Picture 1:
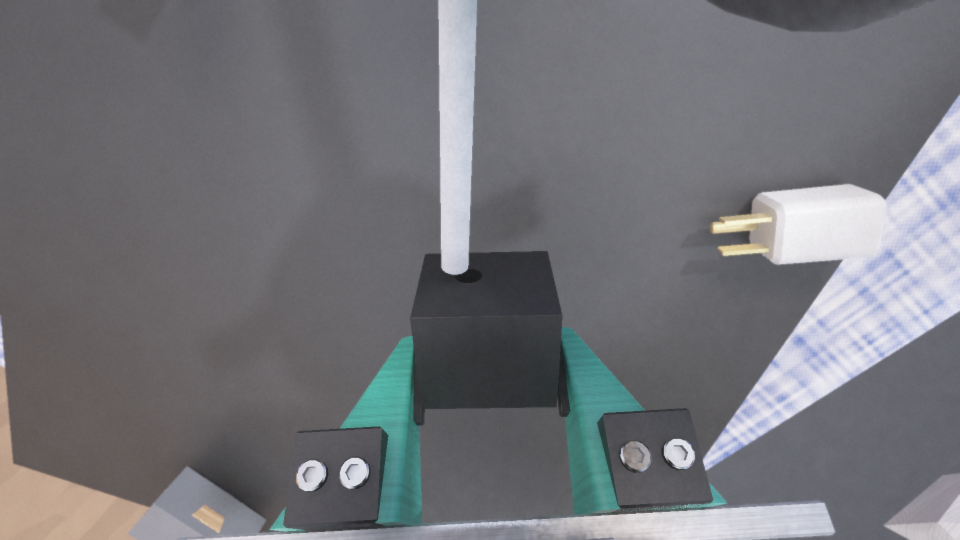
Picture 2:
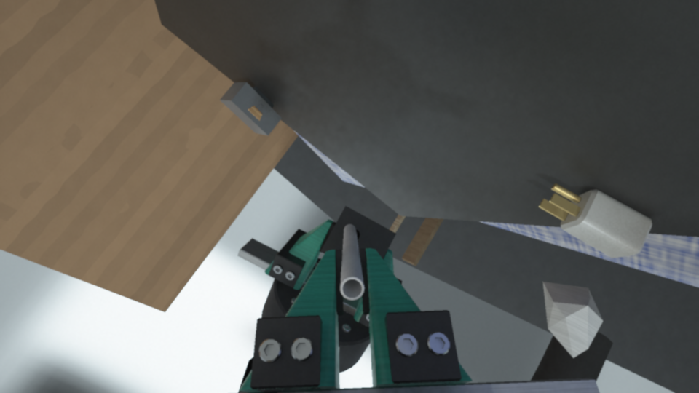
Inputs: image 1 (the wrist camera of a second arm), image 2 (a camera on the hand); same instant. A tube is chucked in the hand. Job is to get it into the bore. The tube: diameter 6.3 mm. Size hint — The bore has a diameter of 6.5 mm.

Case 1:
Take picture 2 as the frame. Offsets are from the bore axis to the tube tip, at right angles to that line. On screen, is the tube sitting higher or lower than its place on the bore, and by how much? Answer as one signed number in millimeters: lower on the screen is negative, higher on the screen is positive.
+2.6 mm
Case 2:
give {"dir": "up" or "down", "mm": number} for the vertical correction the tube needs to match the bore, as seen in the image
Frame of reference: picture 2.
{"dir": "down", "mm": 2.6}
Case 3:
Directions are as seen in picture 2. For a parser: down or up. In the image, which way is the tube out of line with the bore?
up
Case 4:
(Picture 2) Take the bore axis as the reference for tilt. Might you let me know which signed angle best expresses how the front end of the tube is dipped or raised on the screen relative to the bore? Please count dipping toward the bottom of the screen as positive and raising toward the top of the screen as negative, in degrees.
-9.6°
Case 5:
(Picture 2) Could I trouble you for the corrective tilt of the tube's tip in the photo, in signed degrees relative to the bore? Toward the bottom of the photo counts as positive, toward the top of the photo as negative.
+9.6°
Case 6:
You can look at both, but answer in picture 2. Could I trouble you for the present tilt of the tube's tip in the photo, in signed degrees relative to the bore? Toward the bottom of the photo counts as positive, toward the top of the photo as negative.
-9.6°
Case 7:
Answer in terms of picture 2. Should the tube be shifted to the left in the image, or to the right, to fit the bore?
It should be shifted to the right.
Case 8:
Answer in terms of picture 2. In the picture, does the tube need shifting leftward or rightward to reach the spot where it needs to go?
It needs shifting rightward.
